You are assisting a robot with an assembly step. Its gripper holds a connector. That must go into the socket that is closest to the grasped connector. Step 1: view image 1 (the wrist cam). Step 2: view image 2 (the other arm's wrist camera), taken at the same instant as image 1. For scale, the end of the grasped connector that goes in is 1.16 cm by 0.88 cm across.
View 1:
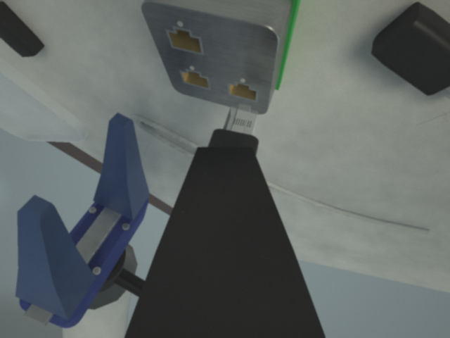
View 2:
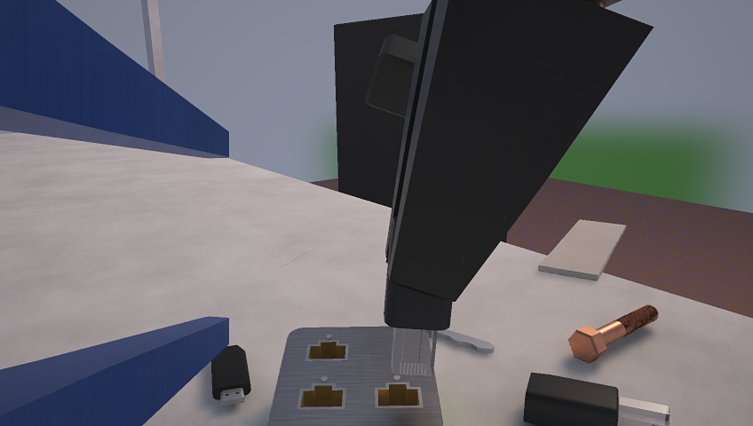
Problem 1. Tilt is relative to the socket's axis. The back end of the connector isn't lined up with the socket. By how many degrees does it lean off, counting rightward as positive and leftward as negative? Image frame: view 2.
+4°

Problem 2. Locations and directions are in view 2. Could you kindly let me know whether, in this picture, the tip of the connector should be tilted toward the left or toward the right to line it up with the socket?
The tip should be tilted toward the right.
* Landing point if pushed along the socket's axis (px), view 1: x=250, y=94
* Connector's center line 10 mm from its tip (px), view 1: x=238, y=131
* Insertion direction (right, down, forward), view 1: [0.33, -0.90, 0.28]
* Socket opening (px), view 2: x=398, y=397
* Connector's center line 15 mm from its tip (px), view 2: x=416, y=321
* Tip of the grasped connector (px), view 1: x=244, y=113
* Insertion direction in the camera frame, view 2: [0.01, 0.92, 0.39]
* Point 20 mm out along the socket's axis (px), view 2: x=398, y=341
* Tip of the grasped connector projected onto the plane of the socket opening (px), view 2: x=410, y=397
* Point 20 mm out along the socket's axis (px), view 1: x=227, y=131
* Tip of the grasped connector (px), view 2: x=411, y=370
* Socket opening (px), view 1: x=242, y=92

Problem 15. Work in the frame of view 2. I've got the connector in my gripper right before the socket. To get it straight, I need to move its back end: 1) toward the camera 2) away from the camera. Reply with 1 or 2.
1

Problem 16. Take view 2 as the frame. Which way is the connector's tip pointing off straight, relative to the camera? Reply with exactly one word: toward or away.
toward
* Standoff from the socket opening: 9.7 mm

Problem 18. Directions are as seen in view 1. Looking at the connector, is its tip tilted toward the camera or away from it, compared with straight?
away

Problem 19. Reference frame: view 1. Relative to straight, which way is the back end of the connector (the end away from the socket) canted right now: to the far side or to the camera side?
Camera side

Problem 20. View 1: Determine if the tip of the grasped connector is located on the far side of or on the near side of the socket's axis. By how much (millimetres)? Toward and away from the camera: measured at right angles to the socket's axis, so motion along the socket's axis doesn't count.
Near side, 0.6 mm
